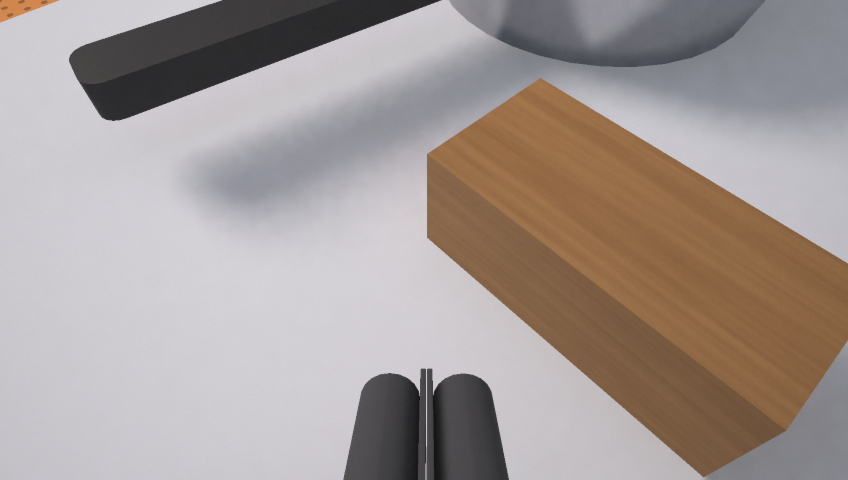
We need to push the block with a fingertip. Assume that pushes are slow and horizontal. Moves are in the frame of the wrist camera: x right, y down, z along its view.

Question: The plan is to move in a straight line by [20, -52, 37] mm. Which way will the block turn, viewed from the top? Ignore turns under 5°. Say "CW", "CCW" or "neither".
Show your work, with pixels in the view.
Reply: The push goes from [426, 415] to [499, 184].
In the view, it goes mostly up.
The center of mass is at [613, 257]. Projected to the push's height, it's at [621, 242].
The push's line passes left of the center of mass.
Pushing up, left of the center of mass, turns it clockwise.
Answer: CW

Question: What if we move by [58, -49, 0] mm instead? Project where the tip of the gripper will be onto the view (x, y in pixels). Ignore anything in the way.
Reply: [706, 180]

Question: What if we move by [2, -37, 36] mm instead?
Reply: [433, 237]

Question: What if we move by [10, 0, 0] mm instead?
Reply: [474, 414]

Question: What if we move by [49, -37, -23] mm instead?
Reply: [722, 238]

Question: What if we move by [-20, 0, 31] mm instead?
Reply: [349, 377]
